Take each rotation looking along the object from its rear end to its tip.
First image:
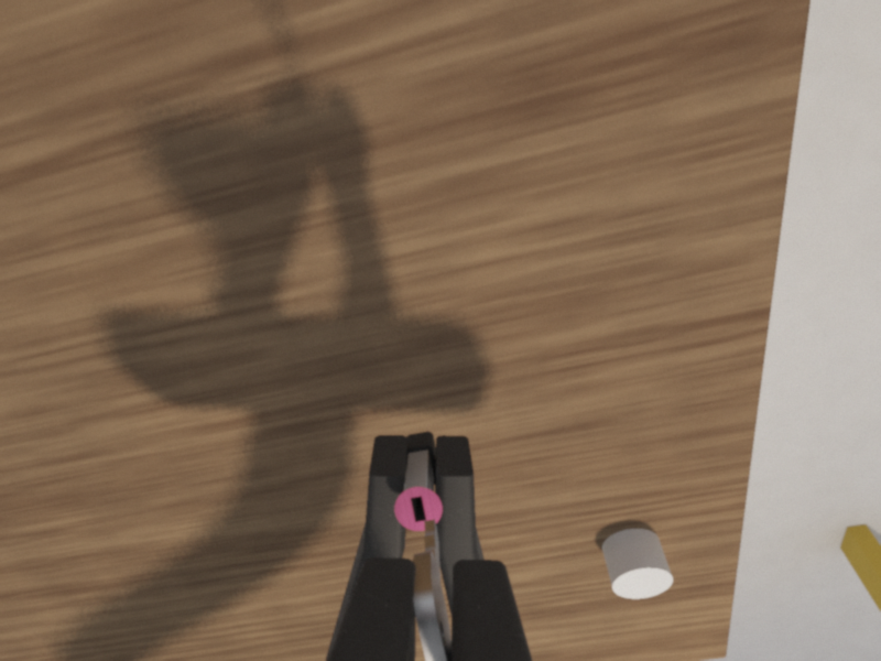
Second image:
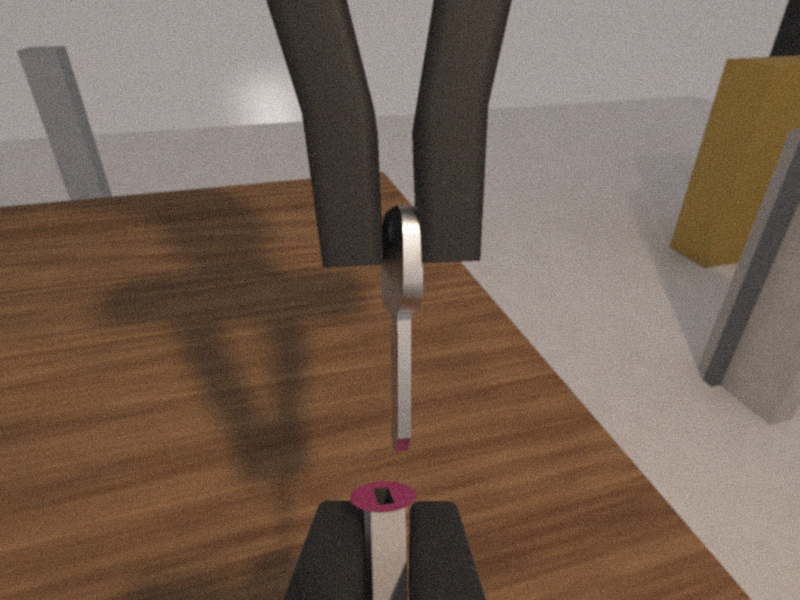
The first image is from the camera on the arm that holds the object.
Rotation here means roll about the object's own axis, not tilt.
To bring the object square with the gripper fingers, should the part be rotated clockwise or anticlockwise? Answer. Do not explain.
clockwise

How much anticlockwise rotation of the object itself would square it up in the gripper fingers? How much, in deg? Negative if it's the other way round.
-13
